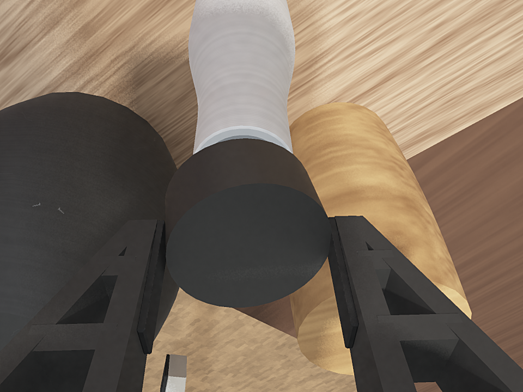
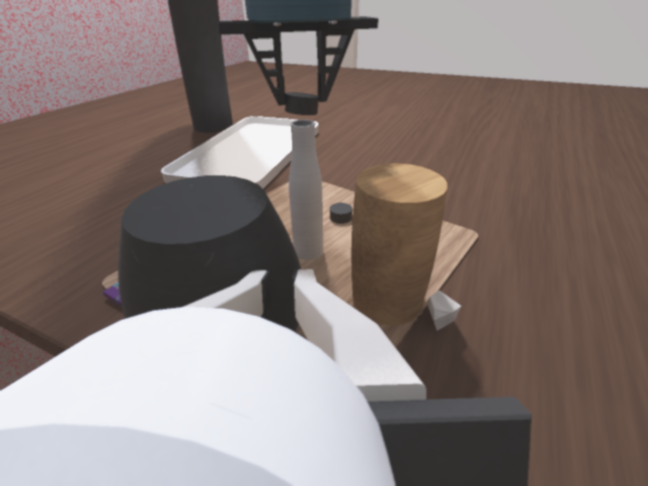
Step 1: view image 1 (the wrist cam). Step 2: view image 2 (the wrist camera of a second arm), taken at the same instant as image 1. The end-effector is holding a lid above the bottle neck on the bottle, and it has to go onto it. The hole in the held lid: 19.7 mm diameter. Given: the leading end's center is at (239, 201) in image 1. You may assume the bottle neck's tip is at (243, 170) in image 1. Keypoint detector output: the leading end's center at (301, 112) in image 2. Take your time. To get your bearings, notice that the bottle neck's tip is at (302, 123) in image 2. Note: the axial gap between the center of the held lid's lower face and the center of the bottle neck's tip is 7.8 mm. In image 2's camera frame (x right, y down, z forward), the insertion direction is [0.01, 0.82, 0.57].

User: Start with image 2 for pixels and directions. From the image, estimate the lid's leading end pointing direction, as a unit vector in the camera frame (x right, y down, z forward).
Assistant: [-0.10, 0.87, 0.48]
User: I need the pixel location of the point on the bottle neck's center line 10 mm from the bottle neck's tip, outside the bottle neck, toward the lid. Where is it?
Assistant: (301, 109)
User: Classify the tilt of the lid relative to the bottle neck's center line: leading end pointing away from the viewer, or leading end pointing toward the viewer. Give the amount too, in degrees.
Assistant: toward, 6°
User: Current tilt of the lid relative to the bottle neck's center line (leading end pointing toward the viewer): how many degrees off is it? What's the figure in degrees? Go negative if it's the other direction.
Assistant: +6
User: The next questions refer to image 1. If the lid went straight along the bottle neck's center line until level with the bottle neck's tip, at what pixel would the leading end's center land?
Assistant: (239, 172)
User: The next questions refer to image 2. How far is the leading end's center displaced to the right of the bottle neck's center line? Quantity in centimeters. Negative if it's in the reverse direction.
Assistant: -0.1
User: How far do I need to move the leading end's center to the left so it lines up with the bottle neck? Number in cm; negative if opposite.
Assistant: -0.1
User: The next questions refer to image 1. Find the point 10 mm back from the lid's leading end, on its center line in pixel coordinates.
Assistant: (249, 242)
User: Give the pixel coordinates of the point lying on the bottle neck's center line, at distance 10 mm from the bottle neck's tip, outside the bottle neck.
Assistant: (243, 209)
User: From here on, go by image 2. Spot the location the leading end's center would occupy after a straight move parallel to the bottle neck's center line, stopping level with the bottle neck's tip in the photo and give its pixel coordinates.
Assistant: (301, 123)
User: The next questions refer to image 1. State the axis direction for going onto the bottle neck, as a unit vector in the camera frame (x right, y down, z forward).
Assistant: [-0.04, -0.66, 0.75]
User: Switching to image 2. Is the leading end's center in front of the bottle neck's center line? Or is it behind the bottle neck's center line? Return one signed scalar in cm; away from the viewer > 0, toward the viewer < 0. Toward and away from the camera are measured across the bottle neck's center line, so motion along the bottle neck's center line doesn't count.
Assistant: 0.0
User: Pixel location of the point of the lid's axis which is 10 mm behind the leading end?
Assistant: (302, 97)
